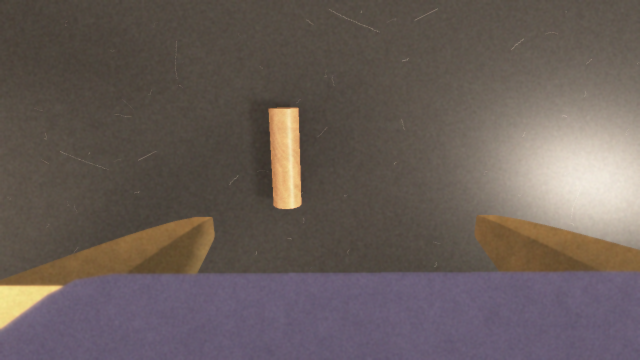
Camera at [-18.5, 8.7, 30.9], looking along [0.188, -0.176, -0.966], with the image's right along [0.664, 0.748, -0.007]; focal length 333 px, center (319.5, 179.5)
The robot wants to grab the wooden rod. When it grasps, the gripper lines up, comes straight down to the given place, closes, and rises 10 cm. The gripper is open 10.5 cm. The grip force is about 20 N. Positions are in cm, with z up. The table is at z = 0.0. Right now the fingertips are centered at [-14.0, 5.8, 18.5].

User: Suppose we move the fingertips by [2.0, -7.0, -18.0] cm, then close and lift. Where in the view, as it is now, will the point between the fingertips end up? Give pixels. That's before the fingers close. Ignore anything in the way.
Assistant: [290, 212]

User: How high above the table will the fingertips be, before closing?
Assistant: 0.4 cm

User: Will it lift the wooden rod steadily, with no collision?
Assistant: No

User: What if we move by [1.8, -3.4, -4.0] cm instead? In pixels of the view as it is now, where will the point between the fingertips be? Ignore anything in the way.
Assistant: [314, 259]

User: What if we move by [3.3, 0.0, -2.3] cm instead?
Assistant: [384, 254]
